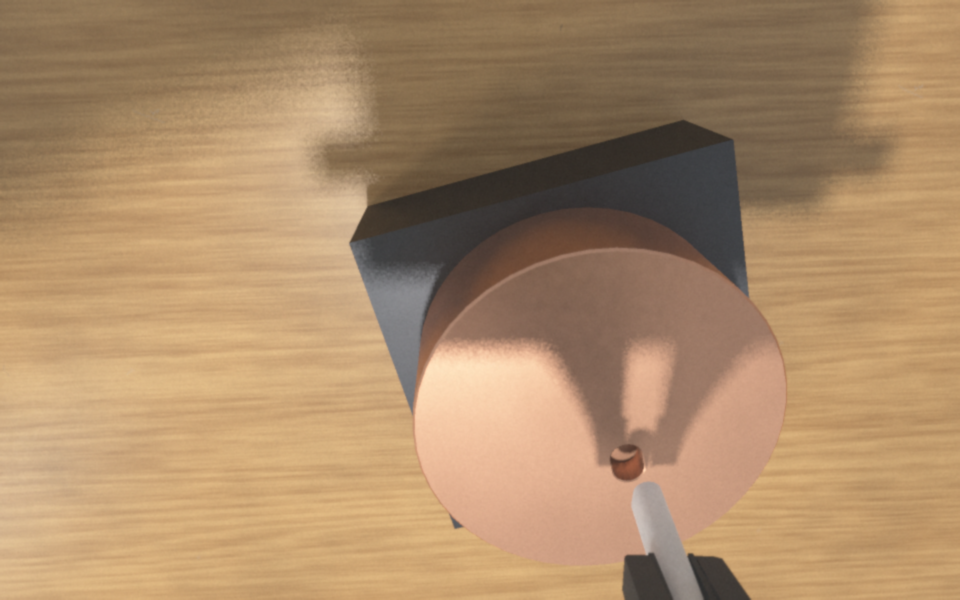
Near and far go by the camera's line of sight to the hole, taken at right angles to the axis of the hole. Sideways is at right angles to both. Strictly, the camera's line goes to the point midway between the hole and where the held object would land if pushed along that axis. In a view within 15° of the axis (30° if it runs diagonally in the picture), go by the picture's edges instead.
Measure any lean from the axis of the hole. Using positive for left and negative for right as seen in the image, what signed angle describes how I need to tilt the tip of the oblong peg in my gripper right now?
2°

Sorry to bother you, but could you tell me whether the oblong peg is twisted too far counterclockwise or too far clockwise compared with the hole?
Clockwise

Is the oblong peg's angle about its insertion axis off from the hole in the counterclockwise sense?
No.

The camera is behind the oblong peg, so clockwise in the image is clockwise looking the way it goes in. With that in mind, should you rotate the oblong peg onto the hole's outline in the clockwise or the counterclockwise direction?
Rotate it in the counterclockwise direction.

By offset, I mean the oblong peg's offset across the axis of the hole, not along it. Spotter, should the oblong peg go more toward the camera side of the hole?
Yes

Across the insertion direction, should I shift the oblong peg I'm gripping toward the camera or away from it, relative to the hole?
I should shift it toward the camera.

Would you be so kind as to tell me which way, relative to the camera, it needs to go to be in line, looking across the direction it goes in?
Toward the camera

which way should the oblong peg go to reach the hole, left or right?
left

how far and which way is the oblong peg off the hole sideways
0.9 mm right
